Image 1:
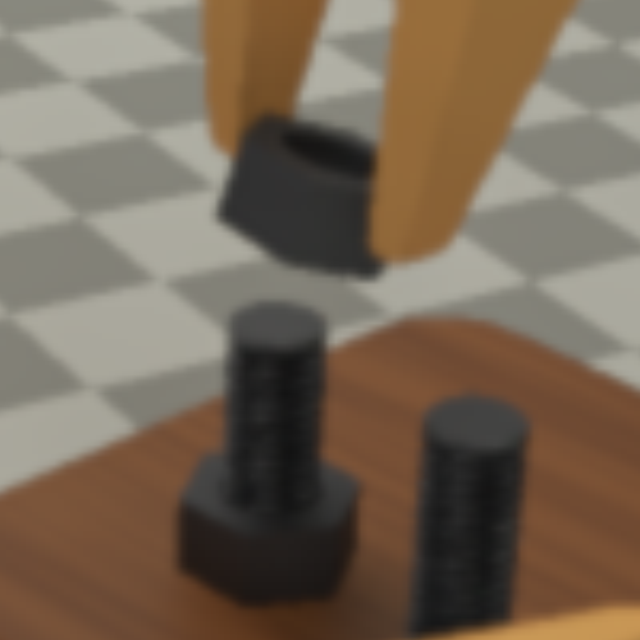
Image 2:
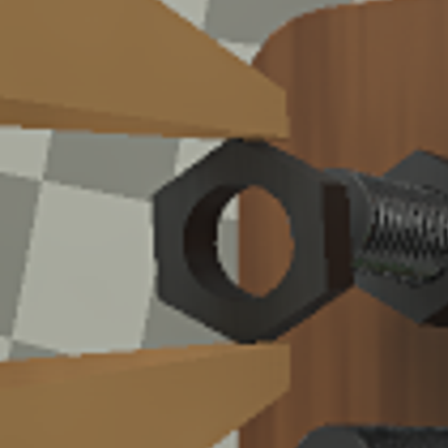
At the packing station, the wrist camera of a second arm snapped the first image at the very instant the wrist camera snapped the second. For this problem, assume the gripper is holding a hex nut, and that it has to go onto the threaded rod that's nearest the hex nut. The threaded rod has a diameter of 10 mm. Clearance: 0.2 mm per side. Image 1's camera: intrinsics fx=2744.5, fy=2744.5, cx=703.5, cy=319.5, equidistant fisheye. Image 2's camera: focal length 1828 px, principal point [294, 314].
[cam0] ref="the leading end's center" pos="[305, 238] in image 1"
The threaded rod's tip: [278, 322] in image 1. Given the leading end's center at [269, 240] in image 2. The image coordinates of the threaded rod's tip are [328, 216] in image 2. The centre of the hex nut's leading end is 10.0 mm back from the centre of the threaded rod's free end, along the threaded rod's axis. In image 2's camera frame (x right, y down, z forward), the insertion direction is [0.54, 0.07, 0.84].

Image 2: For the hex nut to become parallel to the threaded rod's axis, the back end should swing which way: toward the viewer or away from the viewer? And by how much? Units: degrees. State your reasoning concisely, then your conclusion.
Leading end at [269, 240]
10 mm back along its center line: [231, 242]
If it were straight, that would be at [206, 229]
The difference has a component of 24.5 px toward the viewer
At about 9.3 px/mm, that's 24.5 / 9.3 = 2.6 mm
Its back end leans asin(2.6 / 10) = 15° that way, so its leading end points away from the viewer
Final answer: Away, 15 degrees

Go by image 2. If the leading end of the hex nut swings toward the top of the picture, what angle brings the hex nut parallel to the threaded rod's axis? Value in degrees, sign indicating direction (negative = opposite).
-4
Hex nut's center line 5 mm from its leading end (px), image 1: [322, 189]
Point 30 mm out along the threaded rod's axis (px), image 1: [295, 22]
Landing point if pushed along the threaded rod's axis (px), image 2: [325, 250]
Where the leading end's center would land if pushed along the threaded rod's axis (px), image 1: [299, 335]
